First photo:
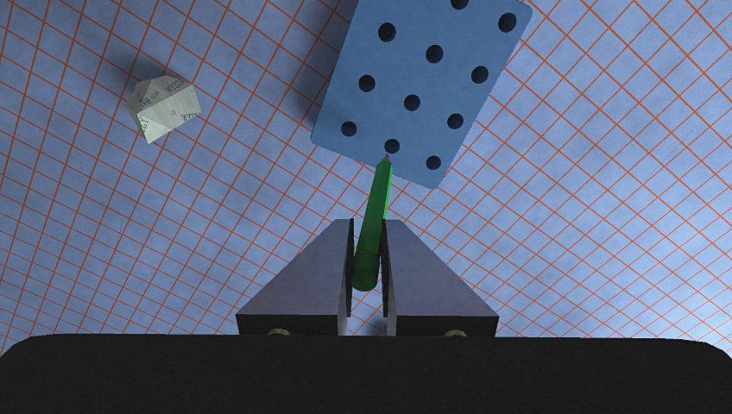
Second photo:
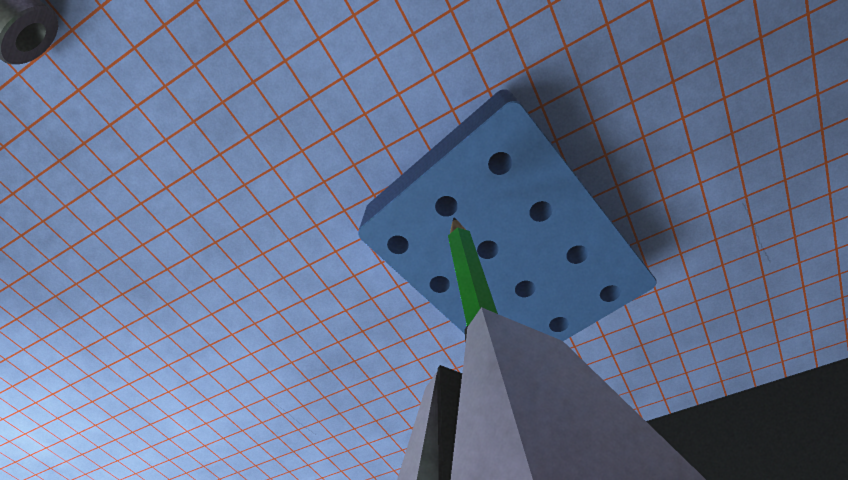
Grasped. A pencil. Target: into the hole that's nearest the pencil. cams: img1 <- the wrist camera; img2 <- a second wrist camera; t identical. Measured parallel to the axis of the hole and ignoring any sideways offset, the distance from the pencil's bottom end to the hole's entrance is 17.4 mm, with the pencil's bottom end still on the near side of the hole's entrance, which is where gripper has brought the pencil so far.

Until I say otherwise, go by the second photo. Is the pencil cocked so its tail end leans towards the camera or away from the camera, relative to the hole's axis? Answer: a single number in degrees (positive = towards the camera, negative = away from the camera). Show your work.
If it were straight, the pencil would be seen about 26° from end-on
It's seen about 21° from end-on
Its tail end leans 26 - 21 = 5° towards the camera, so its leading end points away from the camera
Final answer: +5

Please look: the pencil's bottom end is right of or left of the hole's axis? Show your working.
Leading end at [454, 218], hole at [446, 206]
Gap along the axis ≈ 17.4 mm
Pushed straight in, it lands at [452, 199]
Its miss has a component of 6.5 px right
Scale that way ≈ 2.44 px/mm
Offset = 6.5 / 2.44 = 2.7 mm
Final answer: right

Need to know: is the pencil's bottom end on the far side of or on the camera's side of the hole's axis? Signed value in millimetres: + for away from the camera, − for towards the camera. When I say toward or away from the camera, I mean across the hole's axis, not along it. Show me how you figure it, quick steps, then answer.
The second photo: leading end at [454, 218], hole at [446, 206]
The first photo: leading end at [387, 154], hole at [392, 146]
Let g be the gap along the axis, d the offset away from the second photo's camera, and s the offset to the right in the second photo
s ≈ 2.7 mm
In the second photo it looks 4.7 mm out along the axis: 0.41 g + 0.91 d - 0.02 s = 4.7
In the first photo it looks 4.1 mm out along the axis: 0.32 g - 0.33 d - 0.89 s = 4.1
Solving: g = 17.6 mm, d = -2.7 mm
Final answer: -2.7
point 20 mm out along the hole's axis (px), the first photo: [394, 157]
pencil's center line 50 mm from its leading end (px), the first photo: [379, 193]
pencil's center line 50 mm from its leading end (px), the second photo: [472, 284]
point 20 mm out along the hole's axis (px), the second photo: [447, 228]
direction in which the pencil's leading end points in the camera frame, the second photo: [-0.03, -0.40, 0.92]
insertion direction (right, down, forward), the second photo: [0.02, -0.48, 0.88]
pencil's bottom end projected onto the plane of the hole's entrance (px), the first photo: [385, 145]

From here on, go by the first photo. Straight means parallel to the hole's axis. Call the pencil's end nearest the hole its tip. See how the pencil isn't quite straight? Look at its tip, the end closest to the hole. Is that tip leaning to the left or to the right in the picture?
Right

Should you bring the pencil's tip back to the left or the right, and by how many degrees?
The left, 6°
